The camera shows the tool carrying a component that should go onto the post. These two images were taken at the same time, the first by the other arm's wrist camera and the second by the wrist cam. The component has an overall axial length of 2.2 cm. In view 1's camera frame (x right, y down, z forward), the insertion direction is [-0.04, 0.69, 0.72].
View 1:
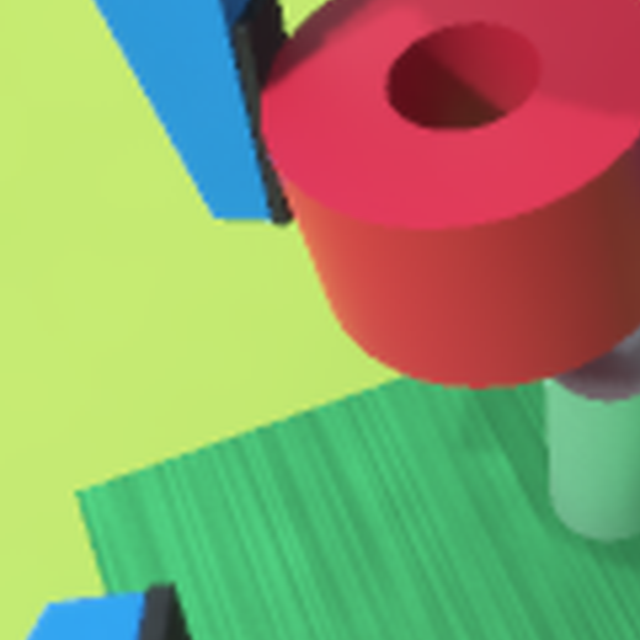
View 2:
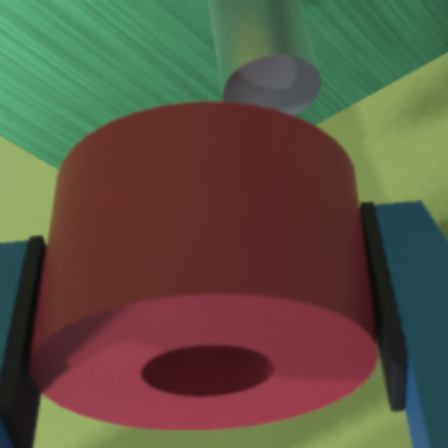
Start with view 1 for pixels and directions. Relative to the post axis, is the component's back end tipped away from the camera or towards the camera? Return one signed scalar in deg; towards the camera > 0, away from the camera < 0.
1
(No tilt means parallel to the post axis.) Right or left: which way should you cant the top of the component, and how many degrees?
Right, 7 degrees
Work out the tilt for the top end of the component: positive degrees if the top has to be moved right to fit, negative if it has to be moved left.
+7°
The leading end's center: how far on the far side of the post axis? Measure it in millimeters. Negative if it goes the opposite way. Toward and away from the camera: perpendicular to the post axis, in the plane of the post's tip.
2.0
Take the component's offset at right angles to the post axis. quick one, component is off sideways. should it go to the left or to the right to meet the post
to the right
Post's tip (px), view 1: (608, 349)
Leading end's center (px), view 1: (505, 240)
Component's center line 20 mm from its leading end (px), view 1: (466, 88)
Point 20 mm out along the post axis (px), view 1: (608, 212)
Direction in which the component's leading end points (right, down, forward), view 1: [0.09, 0.67, 0.74]
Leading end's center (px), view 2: (209, 190)
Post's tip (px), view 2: (272, 89)
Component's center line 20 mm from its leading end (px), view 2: (208, 356)
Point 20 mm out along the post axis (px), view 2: (299, 217)
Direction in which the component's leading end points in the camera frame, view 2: [-0.08, -0.74, 0.66]
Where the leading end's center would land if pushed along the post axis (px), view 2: (197, 98)
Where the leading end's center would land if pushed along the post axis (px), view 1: (512, 338)
